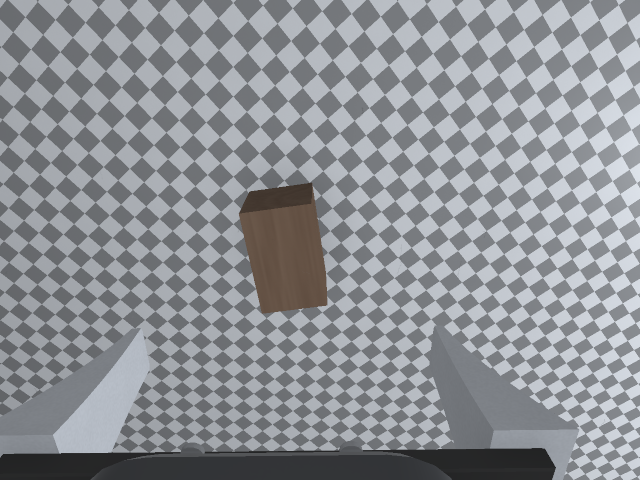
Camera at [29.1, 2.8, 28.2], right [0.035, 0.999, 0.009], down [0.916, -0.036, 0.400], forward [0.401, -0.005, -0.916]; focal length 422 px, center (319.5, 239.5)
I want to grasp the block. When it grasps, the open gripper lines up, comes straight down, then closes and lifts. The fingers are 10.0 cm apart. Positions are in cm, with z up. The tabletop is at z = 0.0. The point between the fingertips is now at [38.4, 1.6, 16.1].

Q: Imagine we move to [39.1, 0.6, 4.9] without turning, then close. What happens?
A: The fingers miss it, and close on air.
